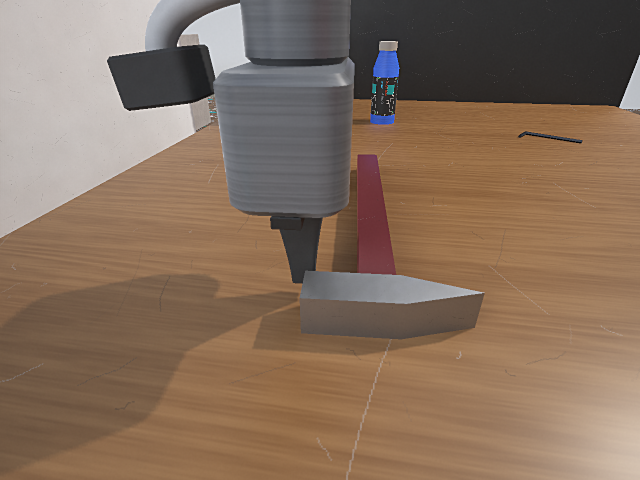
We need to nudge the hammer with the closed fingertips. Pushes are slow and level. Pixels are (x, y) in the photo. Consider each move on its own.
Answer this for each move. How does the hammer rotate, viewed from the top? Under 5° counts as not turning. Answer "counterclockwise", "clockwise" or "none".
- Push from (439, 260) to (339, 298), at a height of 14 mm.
none
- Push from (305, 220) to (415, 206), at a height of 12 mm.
clockwise
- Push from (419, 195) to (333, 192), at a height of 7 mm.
counterclockwise
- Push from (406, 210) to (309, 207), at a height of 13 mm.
counterclockwise
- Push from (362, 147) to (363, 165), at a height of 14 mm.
none
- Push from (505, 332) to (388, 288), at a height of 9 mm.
counterclockwise
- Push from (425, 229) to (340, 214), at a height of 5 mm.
counterclockwise
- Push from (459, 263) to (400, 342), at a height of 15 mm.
clockwise
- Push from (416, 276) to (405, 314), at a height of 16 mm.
clockwise
